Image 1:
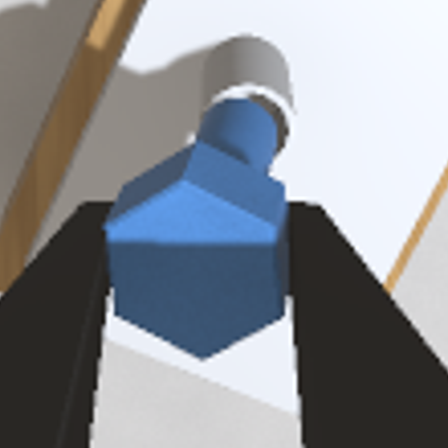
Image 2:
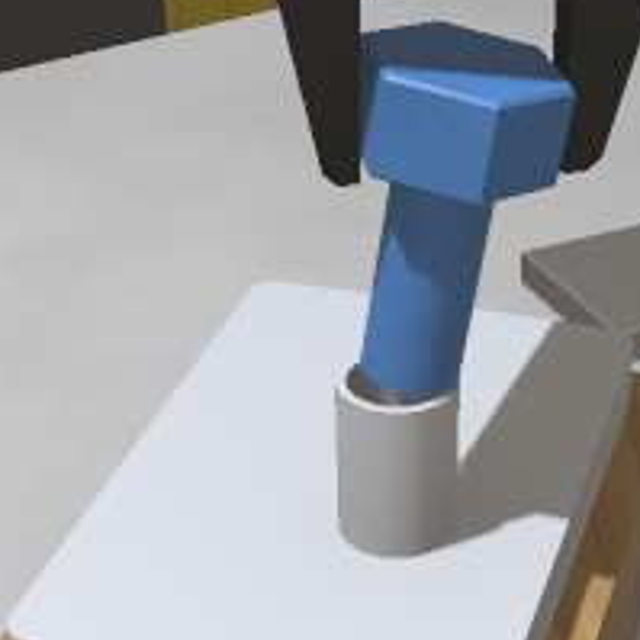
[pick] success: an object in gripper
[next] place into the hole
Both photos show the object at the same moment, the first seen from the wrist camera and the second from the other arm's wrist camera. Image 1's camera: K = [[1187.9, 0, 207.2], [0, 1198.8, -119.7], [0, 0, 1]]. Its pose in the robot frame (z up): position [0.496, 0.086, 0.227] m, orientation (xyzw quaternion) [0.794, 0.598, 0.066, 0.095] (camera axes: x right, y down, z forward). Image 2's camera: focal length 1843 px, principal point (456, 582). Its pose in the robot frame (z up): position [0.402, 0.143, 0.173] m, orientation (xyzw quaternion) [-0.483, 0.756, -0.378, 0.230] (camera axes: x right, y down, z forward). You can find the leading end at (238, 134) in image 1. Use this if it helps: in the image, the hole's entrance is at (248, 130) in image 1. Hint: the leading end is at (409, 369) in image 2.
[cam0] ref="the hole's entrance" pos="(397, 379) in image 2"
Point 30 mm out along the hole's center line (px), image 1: (254, 234)
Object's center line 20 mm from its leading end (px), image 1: (216, 201)
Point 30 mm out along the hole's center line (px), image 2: (396, 137)
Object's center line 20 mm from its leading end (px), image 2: (438, 211)
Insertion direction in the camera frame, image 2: [-0.02, 0.79, 0.61]
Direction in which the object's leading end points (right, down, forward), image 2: [-0.18, 0.81, 0.56]
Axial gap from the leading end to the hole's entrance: 1.1 mm
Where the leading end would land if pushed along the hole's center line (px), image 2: (409, 378)
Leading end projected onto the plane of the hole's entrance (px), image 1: (238, 131)
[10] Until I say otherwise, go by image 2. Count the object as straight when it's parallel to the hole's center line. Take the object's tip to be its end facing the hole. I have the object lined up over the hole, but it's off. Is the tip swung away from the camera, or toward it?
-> Toward the camera.
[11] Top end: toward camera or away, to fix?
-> toward
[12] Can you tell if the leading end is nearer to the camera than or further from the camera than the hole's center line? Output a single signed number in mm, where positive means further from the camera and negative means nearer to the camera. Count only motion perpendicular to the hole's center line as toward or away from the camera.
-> 0.3
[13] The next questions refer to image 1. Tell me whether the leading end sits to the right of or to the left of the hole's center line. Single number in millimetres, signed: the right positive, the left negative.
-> -1.5
